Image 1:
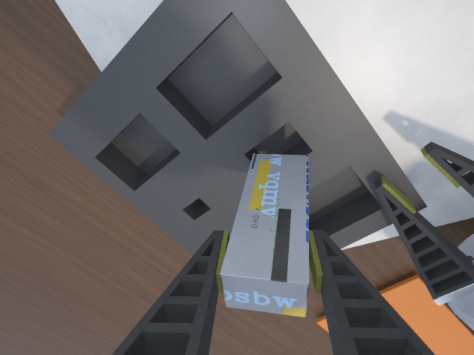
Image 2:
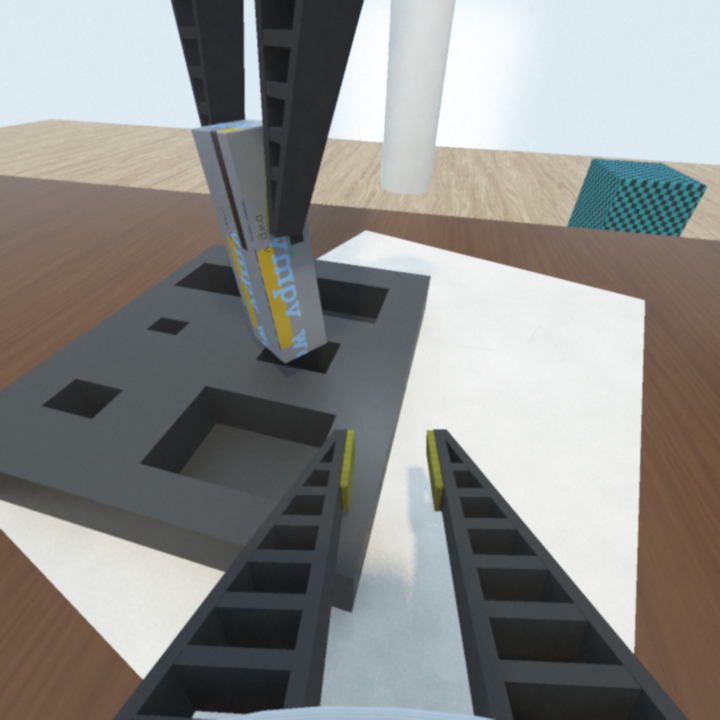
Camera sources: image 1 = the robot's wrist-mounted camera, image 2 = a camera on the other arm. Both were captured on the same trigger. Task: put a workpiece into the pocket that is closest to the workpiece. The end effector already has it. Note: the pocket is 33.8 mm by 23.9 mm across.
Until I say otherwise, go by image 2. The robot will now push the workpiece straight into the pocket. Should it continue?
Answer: Not yet. Swing the workpiece's tail end 7° right and 3° closer to the camera, pivoting on its leading end. Roll it 37° counterclockwise, as seen from its tail end. Move the workpiece 5 mm right and 4 mm farther from the camera. Then push it straight in.
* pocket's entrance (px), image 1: (278, 152)
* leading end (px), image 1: (280, 169)
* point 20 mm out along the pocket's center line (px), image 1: (278, 169)
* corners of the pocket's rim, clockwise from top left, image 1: (244, 154), (288, 121), (312, 151), (268, 180)
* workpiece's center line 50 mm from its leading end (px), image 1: (272, 231)
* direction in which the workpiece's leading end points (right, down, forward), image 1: [0.18, -0.58, 0.80]
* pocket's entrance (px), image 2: (299, 351)
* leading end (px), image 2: (288, 338)
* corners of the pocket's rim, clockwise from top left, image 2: (277, 331), (341, 343), (325, 374), (255, 359)
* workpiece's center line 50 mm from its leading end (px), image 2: (262, 227)
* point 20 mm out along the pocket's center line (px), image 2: (297, 315)
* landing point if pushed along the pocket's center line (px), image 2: (290, 357)
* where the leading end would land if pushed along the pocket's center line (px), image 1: (279, 161)

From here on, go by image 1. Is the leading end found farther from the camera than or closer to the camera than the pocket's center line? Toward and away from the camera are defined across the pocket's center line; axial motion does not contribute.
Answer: farther

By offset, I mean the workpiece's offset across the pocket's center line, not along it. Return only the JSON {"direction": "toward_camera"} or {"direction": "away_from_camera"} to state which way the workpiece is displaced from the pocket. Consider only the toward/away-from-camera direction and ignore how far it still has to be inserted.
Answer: {"direction": "away_from_camera"}
